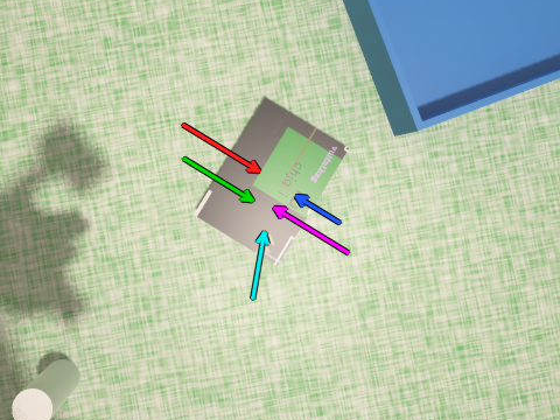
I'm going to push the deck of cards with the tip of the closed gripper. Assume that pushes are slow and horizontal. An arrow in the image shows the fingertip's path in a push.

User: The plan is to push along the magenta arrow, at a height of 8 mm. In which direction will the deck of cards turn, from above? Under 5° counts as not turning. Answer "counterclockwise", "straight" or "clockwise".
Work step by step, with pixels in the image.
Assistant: The push goes from (347, 252) to (275, 208).
In the image, it goes mostly left.
The center of mass is at (271, 181).
The push's line passes below the center of mass.
Pushing left, below the center of mass, turns it clockwise.
Answer: clockwise
